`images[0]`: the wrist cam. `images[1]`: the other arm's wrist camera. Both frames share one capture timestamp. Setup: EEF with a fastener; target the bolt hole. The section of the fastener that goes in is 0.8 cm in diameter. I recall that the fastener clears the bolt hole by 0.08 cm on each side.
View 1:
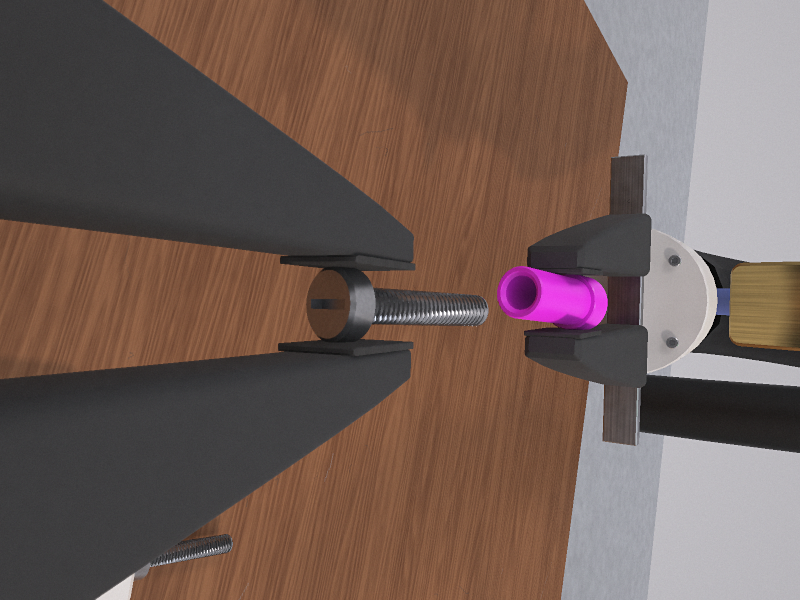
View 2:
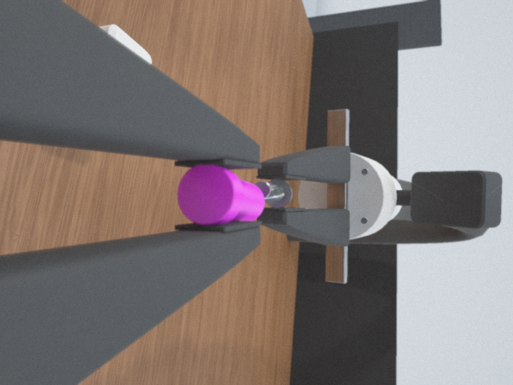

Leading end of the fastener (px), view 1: (476, 310)
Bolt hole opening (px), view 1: (518, 292)
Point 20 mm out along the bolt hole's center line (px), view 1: (478, 284)
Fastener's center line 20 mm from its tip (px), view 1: (423, 308)
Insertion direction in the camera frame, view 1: [0.65, 0.08, 0.76]
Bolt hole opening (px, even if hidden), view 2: (245, 202)
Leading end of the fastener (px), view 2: (261, 189)
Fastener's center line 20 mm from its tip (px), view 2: (269, 191)
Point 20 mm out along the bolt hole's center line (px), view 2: (259, 205)
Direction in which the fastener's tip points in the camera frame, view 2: [-0.21, -0.03, -0.98]
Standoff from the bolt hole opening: 21 mm
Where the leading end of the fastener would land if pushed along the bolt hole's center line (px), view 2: (247, 184)
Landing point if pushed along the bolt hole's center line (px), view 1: (518, 316)

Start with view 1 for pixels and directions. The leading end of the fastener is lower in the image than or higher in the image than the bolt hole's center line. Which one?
Lower

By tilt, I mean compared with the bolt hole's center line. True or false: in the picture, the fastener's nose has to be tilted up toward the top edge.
False

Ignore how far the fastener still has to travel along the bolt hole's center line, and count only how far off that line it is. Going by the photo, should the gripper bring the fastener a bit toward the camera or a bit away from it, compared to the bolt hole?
A bit away from the camera, 1 mm.

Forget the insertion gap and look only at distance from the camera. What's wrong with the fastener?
Too close to the camera.

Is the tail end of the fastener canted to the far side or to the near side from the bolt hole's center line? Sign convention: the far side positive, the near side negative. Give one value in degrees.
3
